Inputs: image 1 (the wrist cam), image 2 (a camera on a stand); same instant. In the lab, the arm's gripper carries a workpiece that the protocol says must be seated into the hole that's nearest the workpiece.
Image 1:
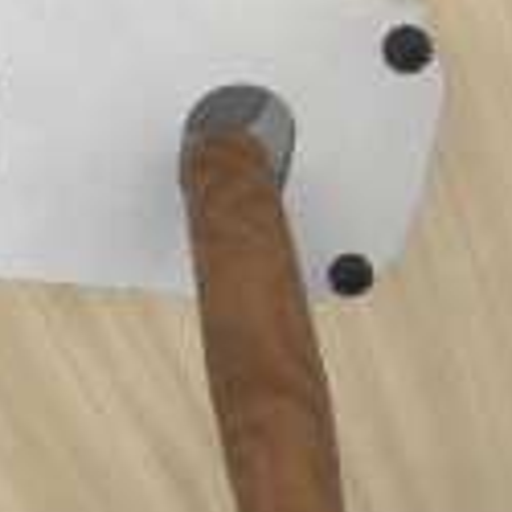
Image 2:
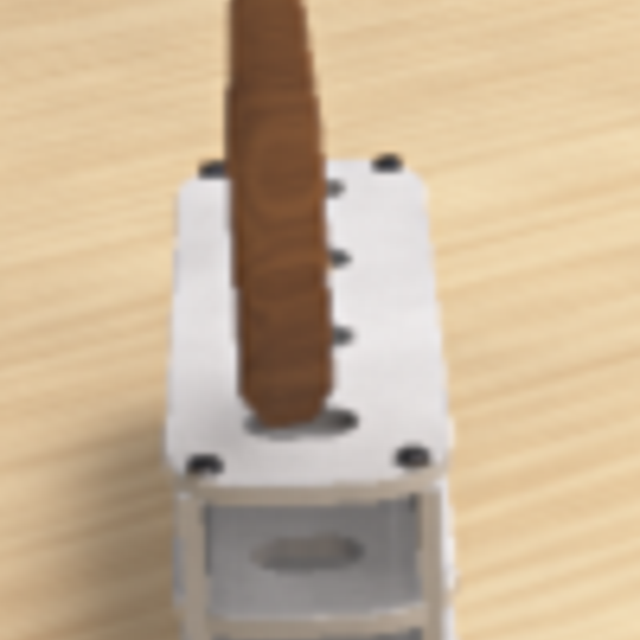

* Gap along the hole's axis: 0 mm
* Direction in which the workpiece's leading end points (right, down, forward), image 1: [0.00, -0.69, 0.72]
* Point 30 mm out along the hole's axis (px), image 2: [290, 211]
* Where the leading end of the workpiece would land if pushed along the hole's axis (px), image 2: [288, 421]
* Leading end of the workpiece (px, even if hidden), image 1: [228, 168]
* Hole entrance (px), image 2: [301, 423]
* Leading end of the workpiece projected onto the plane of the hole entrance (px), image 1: [227, 166]
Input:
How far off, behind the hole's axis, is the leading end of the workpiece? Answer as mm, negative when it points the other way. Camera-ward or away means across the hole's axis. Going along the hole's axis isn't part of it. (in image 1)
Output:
1
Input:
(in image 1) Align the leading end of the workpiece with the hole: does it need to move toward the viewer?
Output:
Yes
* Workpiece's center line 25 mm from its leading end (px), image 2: [279, 243]
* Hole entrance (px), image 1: [236, 152]
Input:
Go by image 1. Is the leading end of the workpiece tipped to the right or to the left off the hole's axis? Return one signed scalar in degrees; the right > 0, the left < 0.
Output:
0
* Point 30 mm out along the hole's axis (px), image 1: [269, 311]
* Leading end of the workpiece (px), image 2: [288, 418]
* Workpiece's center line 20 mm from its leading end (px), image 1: [247, 269]
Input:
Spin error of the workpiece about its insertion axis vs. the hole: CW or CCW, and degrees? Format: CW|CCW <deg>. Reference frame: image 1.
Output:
CCW 25
